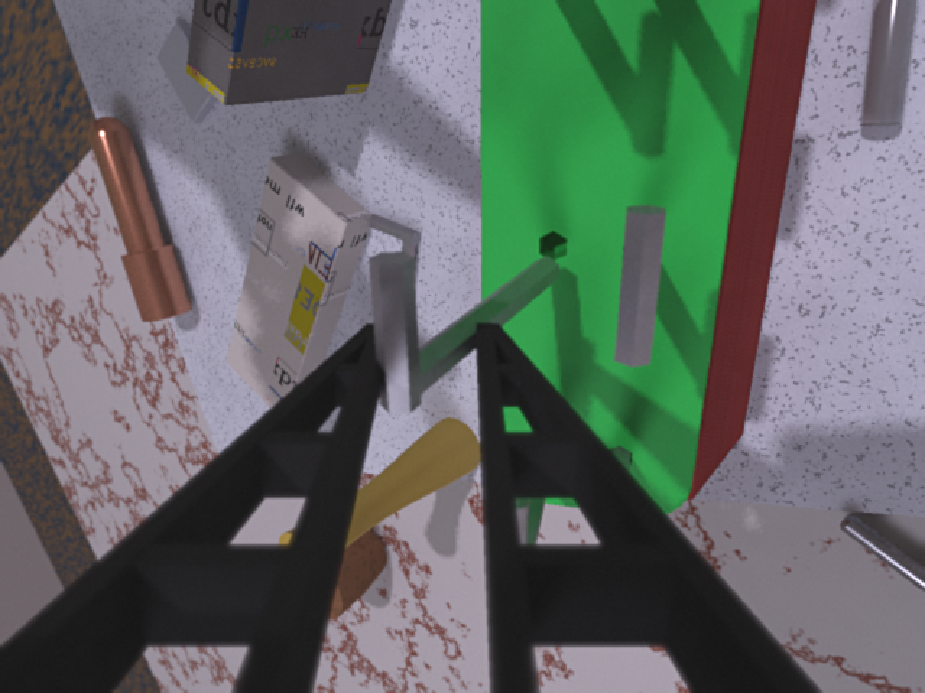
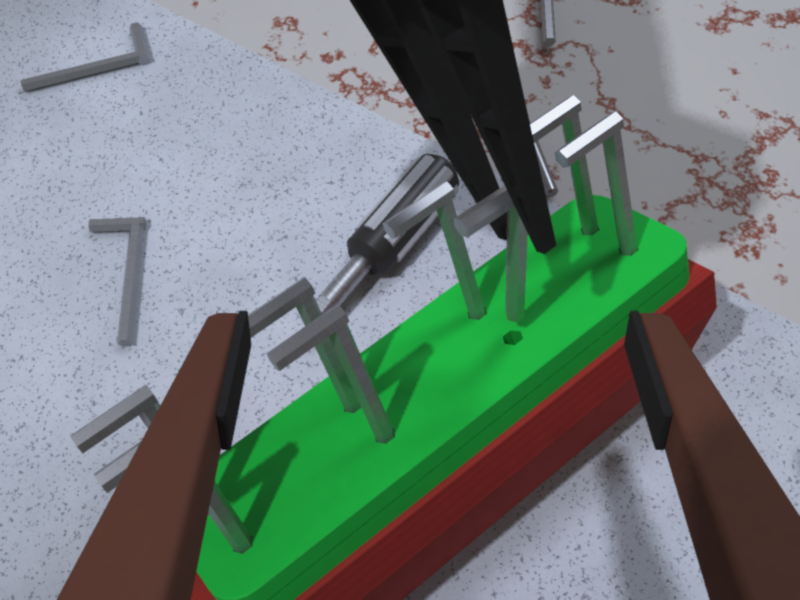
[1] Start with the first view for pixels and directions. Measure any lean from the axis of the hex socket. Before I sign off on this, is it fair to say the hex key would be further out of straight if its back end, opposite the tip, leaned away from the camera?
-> Yes
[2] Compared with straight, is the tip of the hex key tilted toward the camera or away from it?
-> The tip is tilted 7° toward the camera.
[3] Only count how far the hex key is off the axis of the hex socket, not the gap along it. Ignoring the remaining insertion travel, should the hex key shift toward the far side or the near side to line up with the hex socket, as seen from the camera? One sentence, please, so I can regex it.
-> It should shift toward the near side.
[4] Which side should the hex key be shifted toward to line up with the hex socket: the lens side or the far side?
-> the lens side
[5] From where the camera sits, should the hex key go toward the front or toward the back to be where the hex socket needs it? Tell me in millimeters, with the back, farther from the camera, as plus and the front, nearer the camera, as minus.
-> -3 mm
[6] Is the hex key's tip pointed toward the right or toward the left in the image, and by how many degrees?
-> Toward the right, 14°
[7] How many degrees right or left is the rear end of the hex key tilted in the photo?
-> 14° left.
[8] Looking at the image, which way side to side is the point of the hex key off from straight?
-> Right
